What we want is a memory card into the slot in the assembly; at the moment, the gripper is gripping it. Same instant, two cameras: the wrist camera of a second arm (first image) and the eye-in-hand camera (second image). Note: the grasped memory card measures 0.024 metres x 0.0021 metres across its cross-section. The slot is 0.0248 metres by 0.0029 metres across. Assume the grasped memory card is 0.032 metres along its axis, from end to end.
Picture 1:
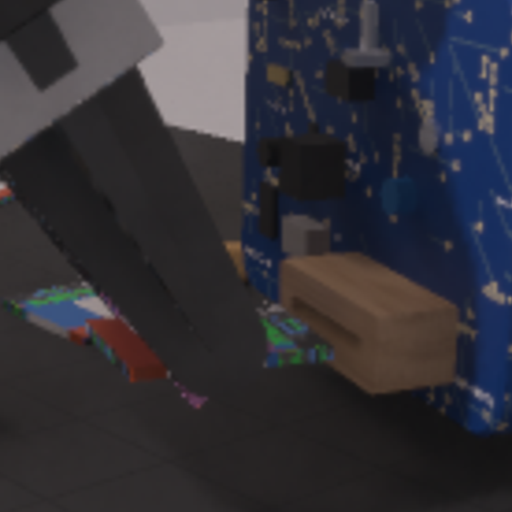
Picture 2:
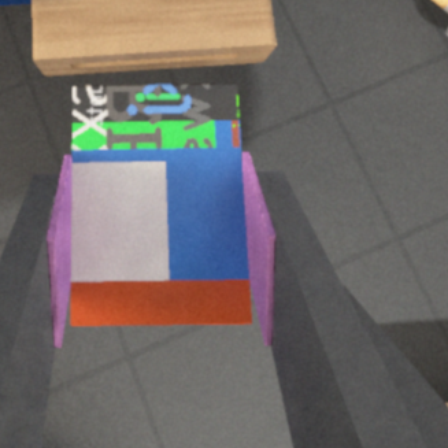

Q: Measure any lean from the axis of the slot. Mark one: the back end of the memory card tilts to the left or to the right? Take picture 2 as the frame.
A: left
